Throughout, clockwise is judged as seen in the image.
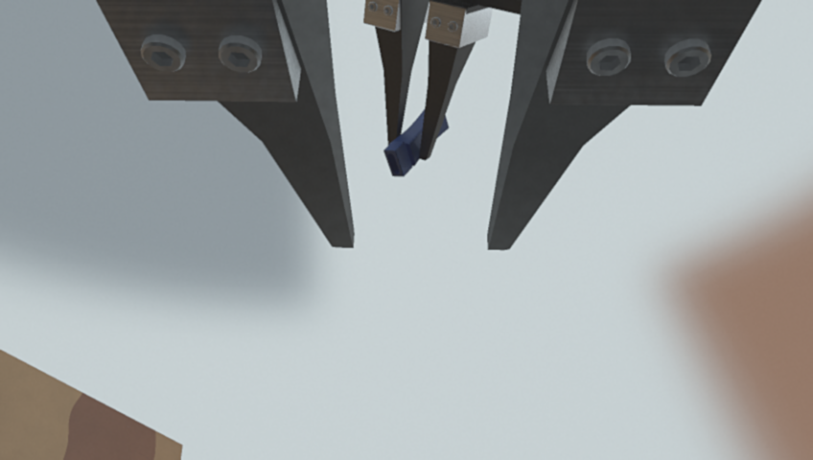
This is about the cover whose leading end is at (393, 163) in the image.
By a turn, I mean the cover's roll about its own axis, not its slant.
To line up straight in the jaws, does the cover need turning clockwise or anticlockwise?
Clockwise
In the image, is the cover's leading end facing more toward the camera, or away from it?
Toward
